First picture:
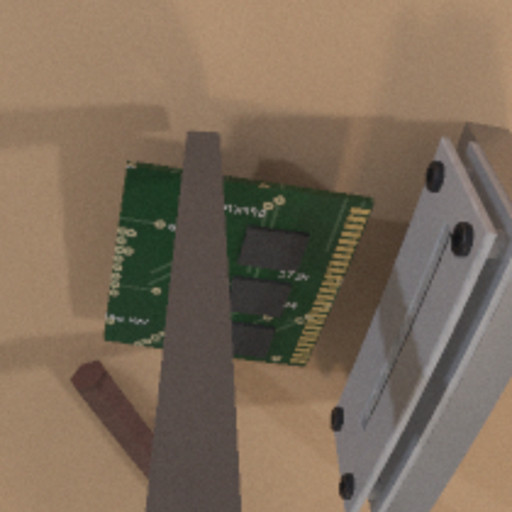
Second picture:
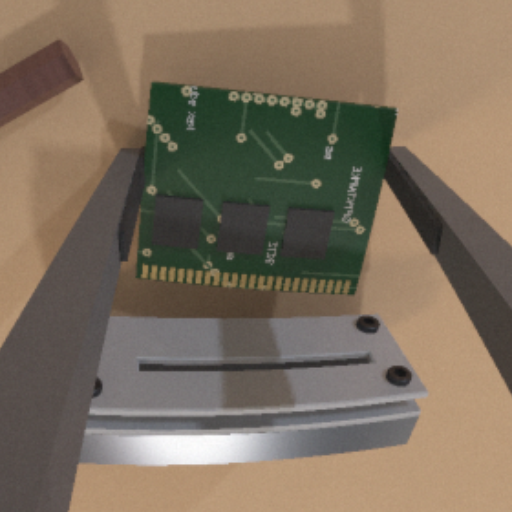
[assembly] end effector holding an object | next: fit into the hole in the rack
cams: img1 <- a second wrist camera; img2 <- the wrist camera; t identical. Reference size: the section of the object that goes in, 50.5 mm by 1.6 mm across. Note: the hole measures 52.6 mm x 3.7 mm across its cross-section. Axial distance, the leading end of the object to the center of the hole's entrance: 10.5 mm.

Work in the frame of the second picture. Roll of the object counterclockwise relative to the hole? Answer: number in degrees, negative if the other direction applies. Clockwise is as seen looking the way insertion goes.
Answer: -8.2
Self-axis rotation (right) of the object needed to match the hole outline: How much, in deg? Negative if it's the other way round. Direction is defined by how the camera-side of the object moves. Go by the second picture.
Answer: 8.2
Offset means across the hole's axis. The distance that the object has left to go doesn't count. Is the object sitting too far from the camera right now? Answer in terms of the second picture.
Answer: Yes
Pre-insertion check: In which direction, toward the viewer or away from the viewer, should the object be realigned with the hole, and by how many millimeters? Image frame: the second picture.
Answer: Toward the viewer, 13 mm
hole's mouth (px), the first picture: (401, 338)
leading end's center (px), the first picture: (337, 291)
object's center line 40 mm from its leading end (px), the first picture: (140, 264)
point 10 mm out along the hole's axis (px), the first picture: (351, 333)
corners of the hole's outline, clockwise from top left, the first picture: (445, 221), (450, 234), (361, 433), (359, 420)
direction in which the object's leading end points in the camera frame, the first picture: [0.99, 0.16, 0.07]
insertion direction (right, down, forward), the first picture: [0.98, 0.17, 0.07]
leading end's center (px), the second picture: (247, 287)
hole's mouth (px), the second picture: (260, 363)
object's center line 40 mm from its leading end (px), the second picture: (274, 121)
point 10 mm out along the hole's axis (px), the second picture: (268, 327)
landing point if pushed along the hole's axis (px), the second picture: (240, 323)
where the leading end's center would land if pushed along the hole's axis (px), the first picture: (385, 297)
